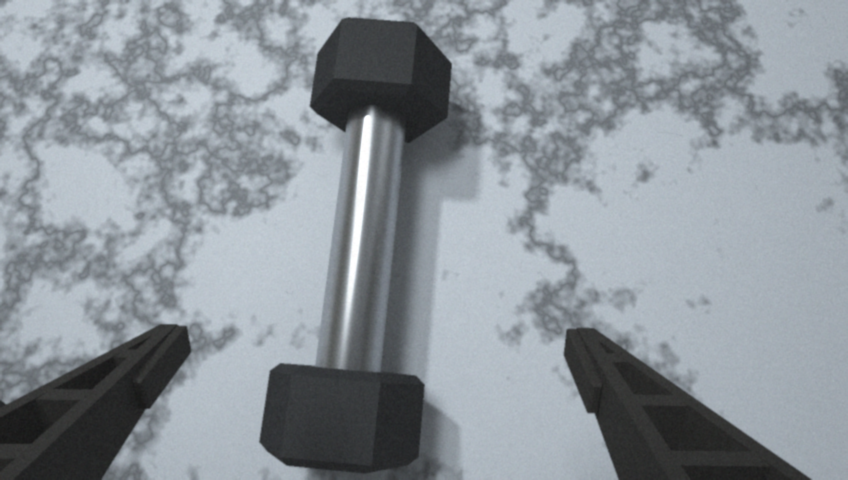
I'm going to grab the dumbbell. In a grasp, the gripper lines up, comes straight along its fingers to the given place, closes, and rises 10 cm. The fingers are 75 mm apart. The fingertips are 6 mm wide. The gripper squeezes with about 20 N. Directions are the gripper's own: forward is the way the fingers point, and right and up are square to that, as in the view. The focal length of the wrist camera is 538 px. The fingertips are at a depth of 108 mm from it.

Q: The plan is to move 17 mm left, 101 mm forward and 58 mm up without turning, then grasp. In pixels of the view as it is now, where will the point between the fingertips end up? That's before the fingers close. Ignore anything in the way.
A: (349, 28)

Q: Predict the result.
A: The fingers miss it, and close on air.
